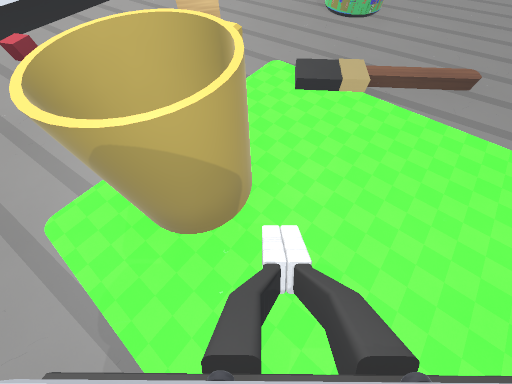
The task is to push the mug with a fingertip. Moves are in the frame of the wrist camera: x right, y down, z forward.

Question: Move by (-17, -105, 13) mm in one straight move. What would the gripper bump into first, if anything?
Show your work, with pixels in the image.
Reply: Path of the gripper's tip: (279, 239) to (246, 46)
Height above the table: 29 mm to 72 mm
After 49 mm, a finger hits the mug at (246, 132).
Answer: The mug
